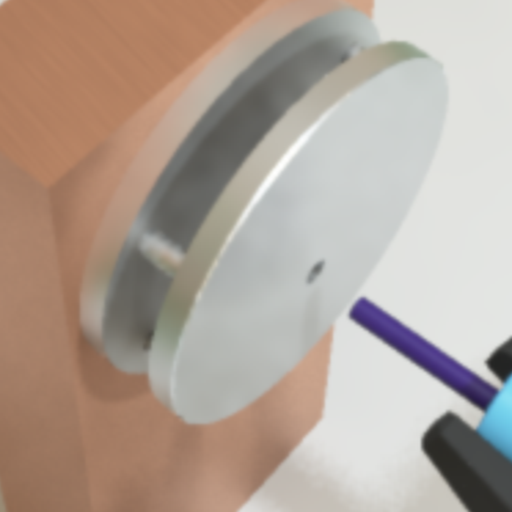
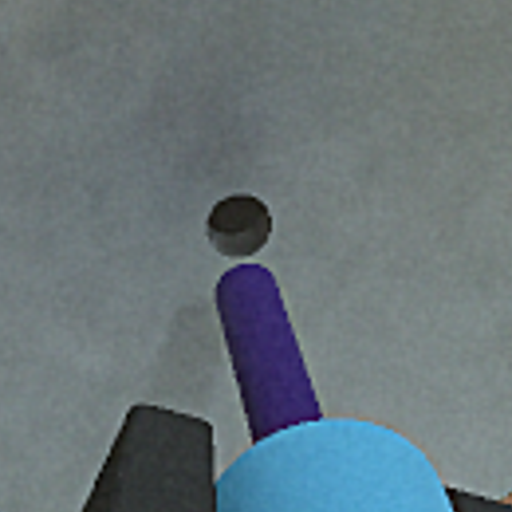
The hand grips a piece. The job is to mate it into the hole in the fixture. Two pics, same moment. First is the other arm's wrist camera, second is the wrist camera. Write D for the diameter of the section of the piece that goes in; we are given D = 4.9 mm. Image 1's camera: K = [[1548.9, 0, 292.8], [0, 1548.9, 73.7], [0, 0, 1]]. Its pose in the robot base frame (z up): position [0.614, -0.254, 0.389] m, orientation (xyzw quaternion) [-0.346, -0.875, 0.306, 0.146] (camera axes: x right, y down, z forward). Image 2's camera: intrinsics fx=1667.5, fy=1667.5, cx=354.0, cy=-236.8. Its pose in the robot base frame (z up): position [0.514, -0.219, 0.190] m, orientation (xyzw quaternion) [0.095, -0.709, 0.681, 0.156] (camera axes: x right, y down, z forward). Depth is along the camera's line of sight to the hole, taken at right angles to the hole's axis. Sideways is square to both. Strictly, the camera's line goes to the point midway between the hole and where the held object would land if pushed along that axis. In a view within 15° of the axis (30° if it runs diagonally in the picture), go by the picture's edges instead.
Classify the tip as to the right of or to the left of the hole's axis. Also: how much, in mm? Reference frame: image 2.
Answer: 1.0 mm left
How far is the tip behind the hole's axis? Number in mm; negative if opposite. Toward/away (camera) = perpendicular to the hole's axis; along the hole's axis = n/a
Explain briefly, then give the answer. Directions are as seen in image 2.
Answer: Image 2: tip at [245, 290], hole at [239, 226]
Image 1: tip at [354, 306], hole at [315, 272]
Let g be the gap along the axis, d the offset away from image 2's camera, and s the offset to the right in image 2
s ≈ -1.0 mm
In image 2 it looks 4.7 mm out along the axis: 0.37 g + 0.93 d + 0.01 s = 4.7
In image 1 it looks 9.4 mm out along the axis: 0.95 g + 0.3 d - 0.05 s = 9.4
Solving: g = 9.4 mm, d = 1.3 mm
=> 1.3
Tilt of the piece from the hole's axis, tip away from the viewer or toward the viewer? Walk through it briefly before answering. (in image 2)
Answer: Tip at [245, 290]
20 mm back along its center line: [290, 436]
If it were straight, that would be at [281, 414]
The difference has a component of 24.5 px away from the viewer
At about 14.45 px/mm, that's 24.5 / 14.45 = 1.7 mm
Its back end leans asin(1.7 / 20) = 5° that way, so its tip points toward the viewer
=> Toward
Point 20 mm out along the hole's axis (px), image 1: [402, 335]
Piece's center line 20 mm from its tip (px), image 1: [446, 369]
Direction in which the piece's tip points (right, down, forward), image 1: [-0.80, -0.52, 0.30]
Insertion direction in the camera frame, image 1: [-0.77, -0.51, 0.38]
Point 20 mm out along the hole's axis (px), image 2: [271, 329]
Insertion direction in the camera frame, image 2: [-0.18, -0.09, 0.98]
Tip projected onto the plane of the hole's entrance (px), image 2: [231, 244]
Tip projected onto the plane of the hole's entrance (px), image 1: [314, 277]
